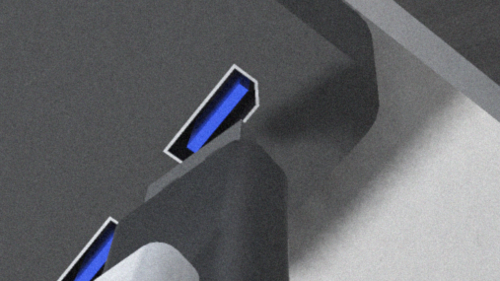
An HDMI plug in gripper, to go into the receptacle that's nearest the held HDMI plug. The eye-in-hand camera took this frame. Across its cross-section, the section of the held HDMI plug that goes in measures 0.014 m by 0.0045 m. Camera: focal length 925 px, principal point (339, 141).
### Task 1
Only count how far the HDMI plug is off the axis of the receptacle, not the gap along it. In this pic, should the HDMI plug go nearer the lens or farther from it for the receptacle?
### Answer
Nearer

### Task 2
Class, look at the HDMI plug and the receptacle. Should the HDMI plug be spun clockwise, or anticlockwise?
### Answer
anticlockwise

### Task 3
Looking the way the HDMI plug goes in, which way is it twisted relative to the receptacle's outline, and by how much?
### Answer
Clockwise, 14°

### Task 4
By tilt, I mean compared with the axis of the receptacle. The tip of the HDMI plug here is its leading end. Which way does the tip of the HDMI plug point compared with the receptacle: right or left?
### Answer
Left

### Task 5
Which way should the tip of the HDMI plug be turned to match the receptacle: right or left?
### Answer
Right

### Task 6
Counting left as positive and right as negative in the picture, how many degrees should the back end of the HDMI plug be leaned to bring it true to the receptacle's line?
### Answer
3°
